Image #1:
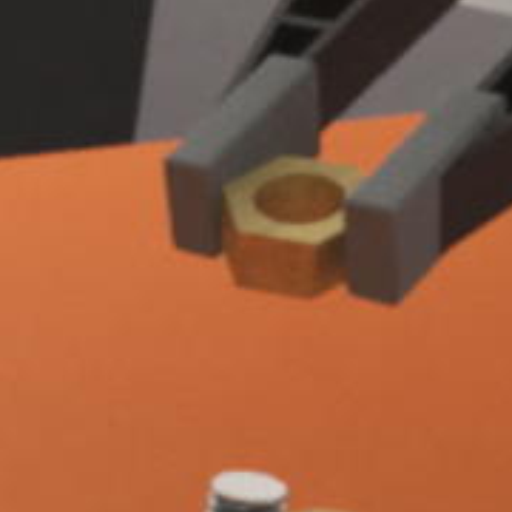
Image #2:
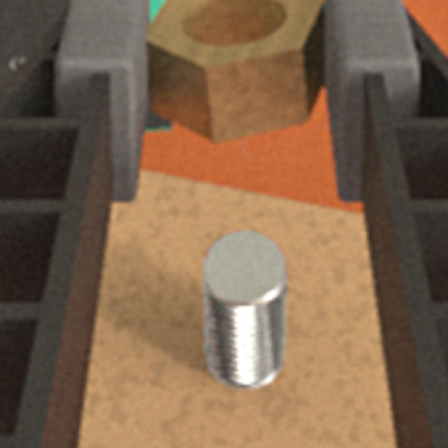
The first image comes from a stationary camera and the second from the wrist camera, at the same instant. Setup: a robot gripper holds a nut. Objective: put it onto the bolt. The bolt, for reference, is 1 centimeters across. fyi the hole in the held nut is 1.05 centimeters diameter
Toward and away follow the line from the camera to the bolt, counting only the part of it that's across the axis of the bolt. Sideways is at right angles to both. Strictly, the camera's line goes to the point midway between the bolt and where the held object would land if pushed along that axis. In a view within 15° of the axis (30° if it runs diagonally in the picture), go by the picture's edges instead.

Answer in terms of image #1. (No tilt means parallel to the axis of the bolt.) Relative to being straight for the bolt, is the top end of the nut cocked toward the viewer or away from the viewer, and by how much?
Toward the viewer, 21°

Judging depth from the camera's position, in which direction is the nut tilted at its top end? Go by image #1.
Toward the camera's position

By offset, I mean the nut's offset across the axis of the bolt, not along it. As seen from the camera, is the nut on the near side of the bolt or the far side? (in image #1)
near

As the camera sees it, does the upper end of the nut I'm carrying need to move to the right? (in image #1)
Yes

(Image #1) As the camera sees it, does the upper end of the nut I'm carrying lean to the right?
No
